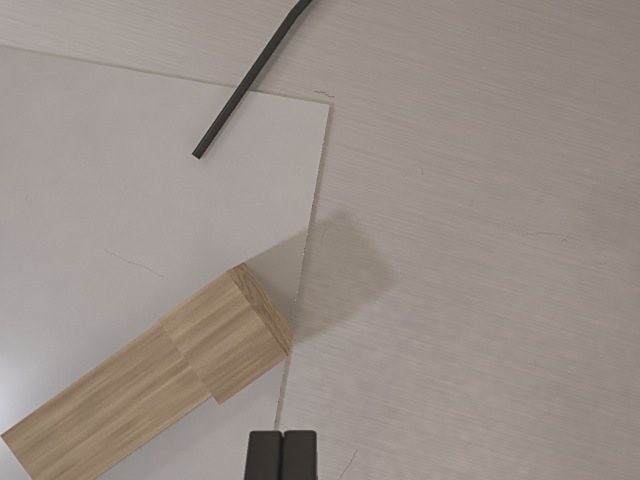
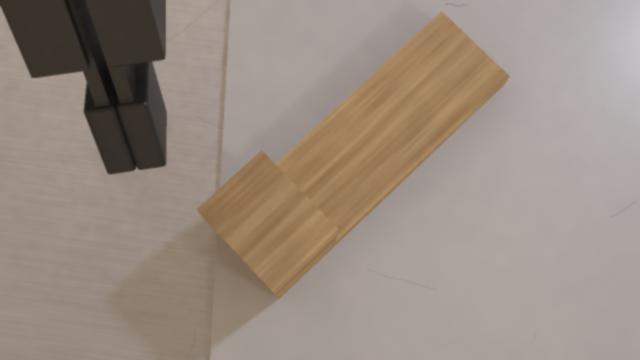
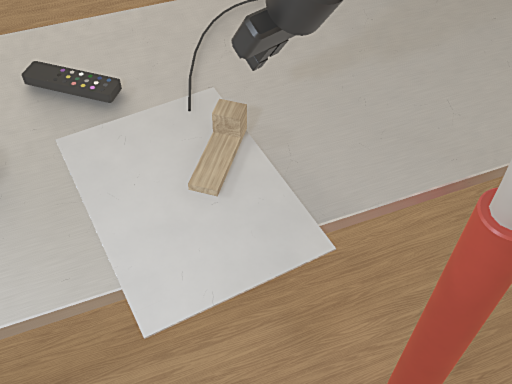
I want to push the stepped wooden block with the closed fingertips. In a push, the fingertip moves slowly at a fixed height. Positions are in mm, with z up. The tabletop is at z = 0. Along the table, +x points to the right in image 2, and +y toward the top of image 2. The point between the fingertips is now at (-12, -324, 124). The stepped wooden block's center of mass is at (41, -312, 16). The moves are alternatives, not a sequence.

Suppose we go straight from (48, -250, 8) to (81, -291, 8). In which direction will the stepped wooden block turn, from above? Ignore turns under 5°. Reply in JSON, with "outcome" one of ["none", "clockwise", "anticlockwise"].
{"outcome": "clockwise"}

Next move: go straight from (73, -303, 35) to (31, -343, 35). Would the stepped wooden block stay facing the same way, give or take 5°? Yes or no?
No

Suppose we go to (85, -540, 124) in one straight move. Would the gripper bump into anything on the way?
No
